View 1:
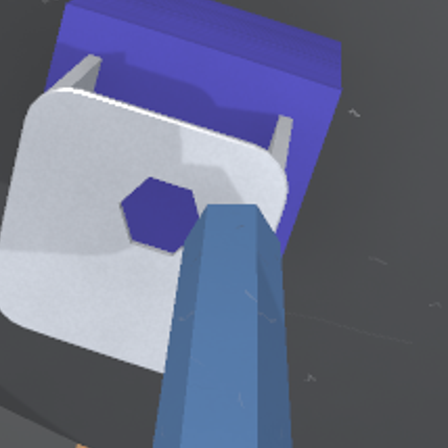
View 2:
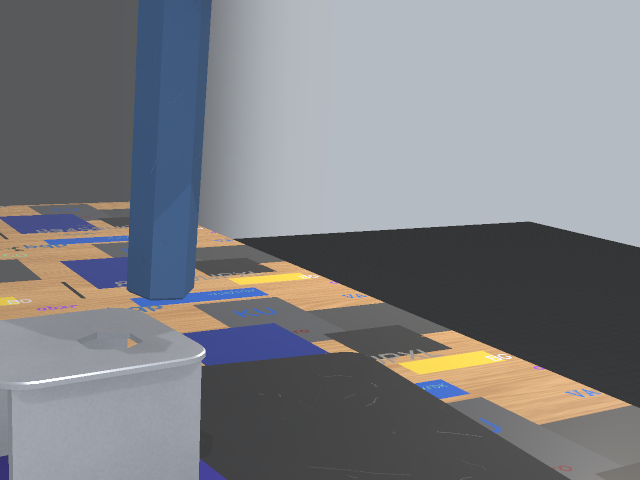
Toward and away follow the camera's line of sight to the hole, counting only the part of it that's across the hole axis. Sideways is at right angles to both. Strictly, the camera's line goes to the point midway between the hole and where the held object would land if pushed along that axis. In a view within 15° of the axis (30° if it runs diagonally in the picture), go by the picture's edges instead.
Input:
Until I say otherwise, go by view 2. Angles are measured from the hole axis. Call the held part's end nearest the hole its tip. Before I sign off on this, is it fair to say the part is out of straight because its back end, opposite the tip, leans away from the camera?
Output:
No

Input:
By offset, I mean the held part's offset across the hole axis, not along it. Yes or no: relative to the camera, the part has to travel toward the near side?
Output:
No

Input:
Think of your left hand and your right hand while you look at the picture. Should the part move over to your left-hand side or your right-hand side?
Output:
It should move over to the left-hand side.

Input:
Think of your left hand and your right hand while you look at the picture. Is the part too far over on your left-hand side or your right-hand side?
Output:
It's too far over on the right-hand side.

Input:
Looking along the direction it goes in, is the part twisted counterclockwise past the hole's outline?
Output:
Yes.

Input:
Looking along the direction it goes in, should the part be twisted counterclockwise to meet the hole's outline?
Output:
No.

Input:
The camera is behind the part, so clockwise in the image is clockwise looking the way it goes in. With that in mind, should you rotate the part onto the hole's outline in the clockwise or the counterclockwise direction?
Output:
Rotate it in the clockwise direction.

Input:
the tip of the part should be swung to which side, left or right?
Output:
right
